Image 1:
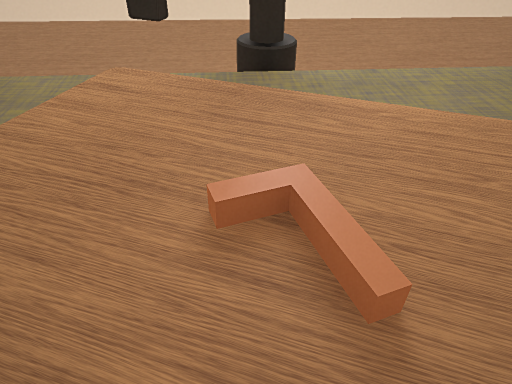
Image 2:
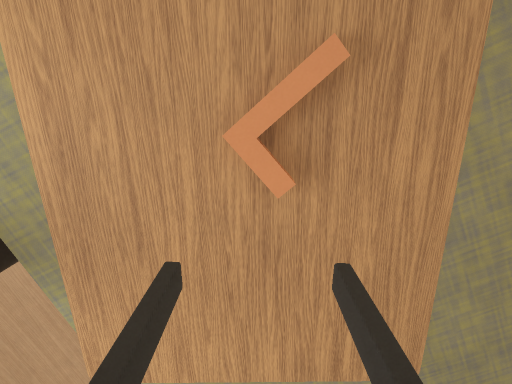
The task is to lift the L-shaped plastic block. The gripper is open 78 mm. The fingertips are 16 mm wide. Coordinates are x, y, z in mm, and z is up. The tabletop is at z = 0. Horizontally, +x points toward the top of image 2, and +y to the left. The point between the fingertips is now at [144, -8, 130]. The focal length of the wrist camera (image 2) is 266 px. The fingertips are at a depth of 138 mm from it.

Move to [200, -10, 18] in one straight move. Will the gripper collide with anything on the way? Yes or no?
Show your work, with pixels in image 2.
Path of the gripper's tip: [257, 275] to [260, 143]
Height above the table: 130 mm to 18 mm
Nothing is in the way.
Answer: No
